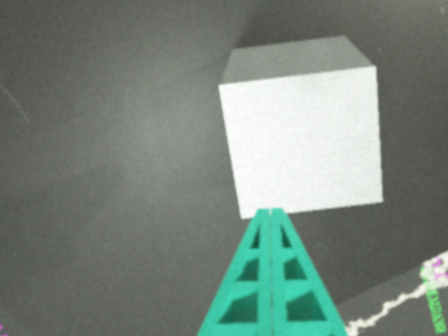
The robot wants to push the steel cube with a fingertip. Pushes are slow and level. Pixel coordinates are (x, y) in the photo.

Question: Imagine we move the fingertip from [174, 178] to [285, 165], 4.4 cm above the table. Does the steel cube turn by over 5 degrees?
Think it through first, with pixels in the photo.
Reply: In the photo, it goes mostly right.
The center of mass is at [298, 116]. Projected to the push's height, it's at [300, 126].
The push's line passes below the center of mass.
Pushing right, below the center of mass, turns it counterclockwise.
Answer: Yes.
